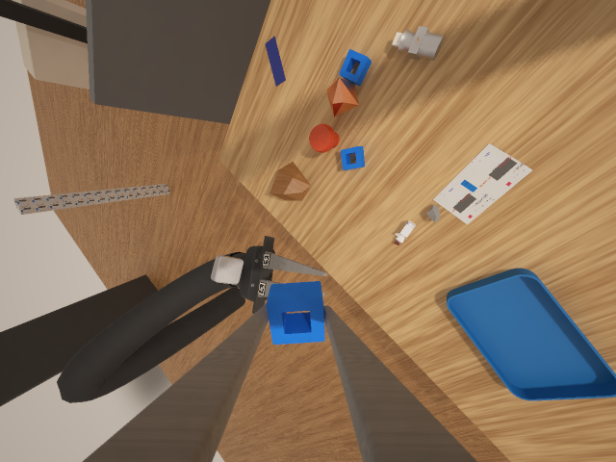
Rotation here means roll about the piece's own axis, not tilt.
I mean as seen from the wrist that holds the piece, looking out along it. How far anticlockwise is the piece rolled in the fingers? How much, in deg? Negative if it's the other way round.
7
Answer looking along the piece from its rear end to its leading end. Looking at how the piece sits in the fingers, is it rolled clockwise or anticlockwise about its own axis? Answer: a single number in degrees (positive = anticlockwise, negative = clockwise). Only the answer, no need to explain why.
7
